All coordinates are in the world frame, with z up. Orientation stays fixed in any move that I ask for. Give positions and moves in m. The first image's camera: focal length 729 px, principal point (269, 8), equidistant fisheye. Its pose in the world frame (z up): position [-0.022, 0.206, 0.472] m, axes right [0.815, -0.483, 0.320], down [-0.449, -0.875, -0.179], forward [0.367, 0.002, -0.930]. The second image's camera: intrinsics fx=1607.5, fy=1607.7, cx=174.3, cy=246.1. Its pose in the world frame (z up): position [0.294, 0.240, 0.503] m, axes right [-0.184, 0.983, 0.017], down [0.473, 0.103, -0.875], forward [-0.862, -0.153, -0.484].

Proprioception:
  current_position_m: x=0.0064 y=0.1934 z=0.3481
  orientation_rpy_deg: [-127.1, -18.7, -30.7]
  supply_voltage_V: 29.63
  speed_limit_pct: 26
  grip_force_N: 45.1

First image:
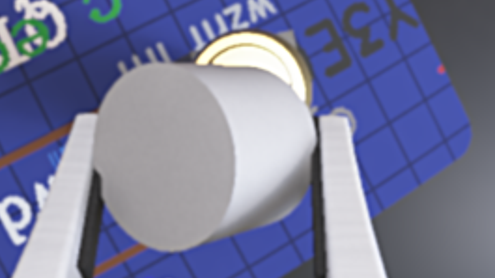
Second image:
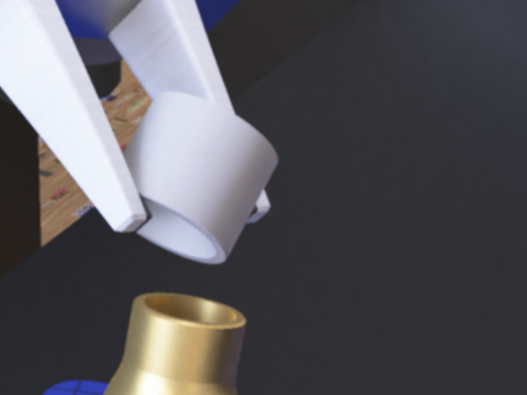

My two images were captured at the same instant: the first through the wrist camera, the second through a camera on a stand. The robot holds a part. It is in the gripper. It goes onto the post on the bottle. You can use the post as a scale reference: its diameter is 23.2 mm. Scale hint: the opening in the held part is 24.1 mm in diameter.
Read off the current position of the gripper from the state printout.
x=0.0064 y=0.1934 z=0.3481

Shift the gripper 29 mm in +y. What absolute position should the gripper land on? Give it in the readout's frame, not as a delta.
x=0.0064 y=0.2224 z=0.3481

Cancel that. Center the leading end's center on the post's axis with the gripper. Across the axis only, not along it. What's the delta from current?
x=0.0043 y=0.0089 z=0.0005
